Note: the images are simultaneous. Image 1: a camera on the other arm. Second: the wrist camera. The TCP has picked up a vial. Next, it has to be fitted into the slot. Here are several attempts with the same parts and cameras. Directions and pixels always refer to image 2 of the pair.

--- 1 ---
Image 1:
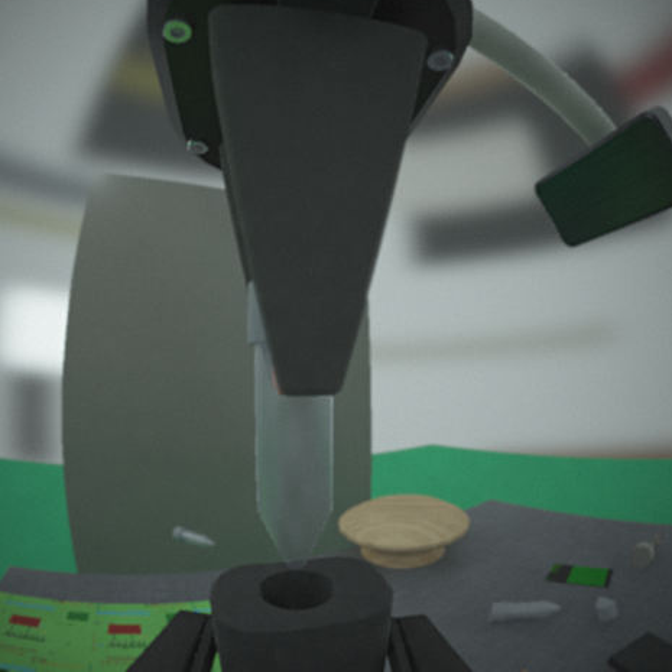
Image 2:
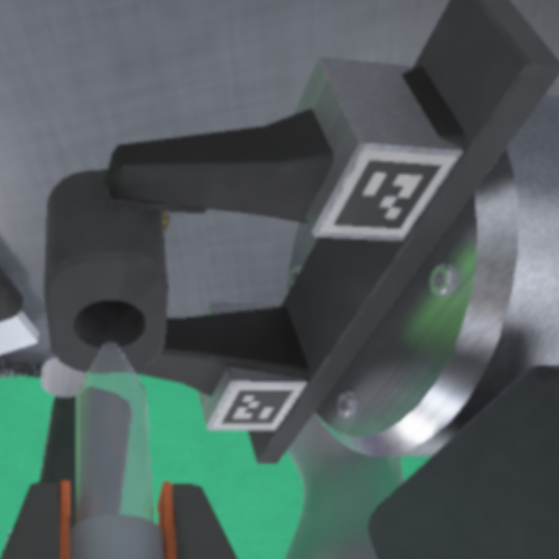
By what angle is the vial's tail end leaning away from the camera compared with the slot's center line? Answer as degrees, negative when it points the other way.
0

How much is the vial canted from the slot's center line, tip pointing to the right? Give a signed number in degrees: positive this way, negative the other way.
0

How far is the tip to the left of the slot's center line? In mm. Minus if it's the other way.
0.0
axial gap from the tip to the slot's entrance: 5.1 mm

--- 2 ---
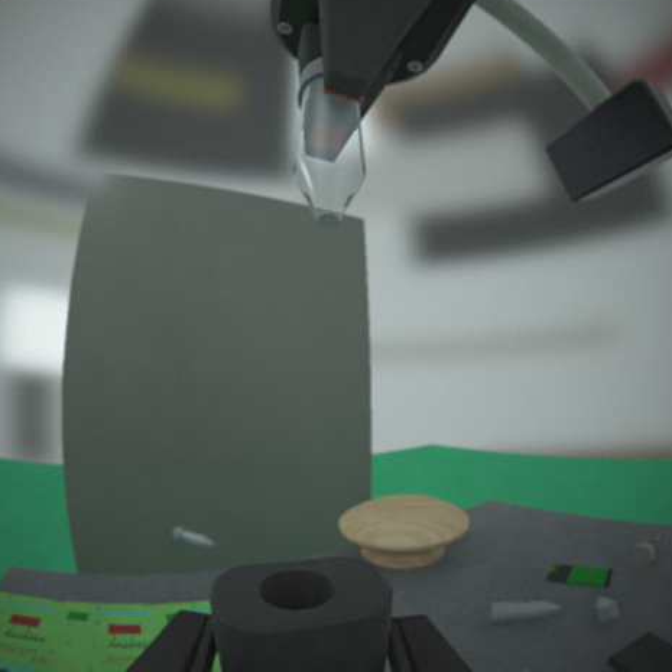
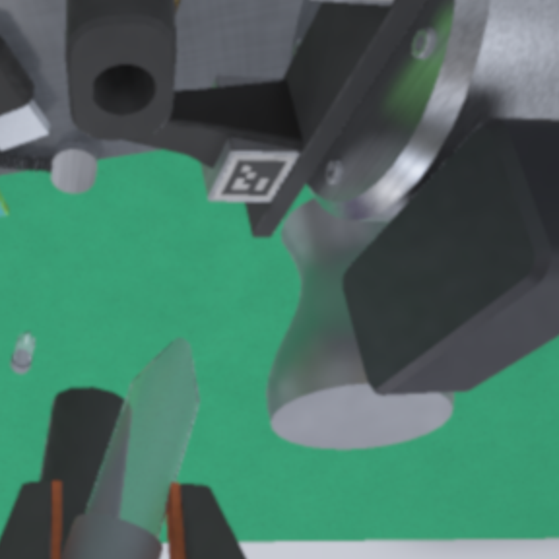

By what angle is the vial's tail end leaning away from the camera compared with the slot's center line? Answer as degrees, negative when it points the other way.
-9

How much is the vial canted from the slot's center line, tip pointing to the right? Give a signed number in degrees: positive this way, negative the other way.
17

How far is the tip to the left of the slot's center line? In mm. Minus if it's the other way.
-9.1
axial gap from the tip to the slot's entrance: 57.1 mm

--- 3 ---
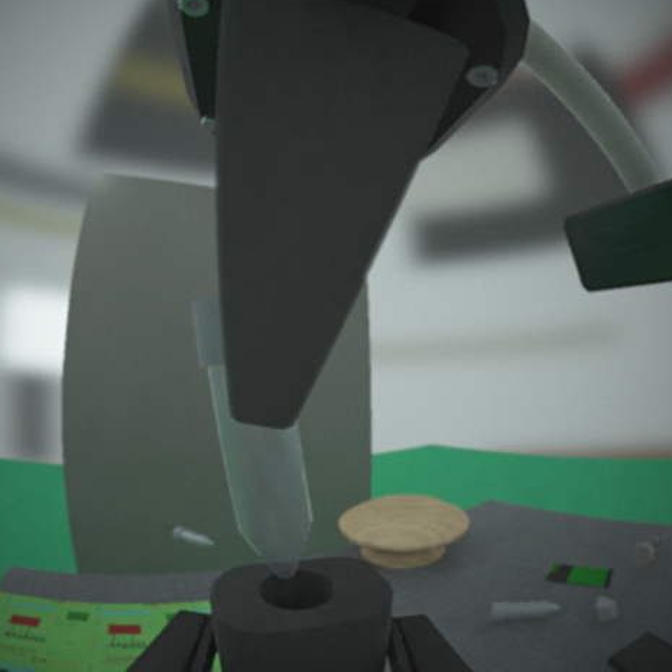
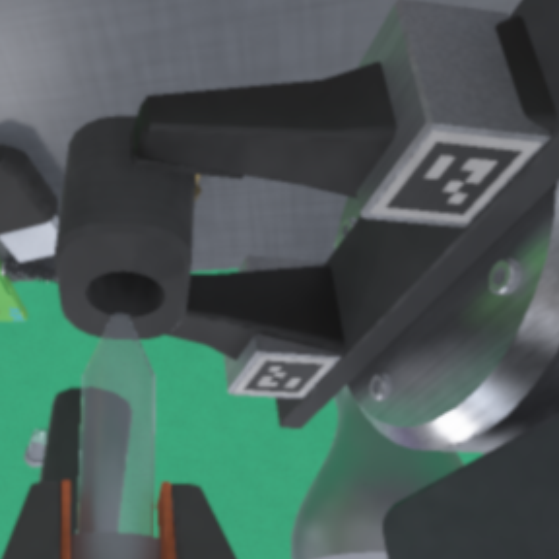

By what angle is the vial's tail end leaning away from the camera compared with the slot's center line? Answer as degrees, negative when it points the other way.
8

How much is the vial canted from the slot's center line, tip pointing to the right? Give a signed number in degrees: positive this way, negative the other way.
-3

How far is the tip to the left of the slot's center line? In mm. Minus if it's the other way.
0.5
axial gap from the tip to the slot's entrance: 3.1 mm
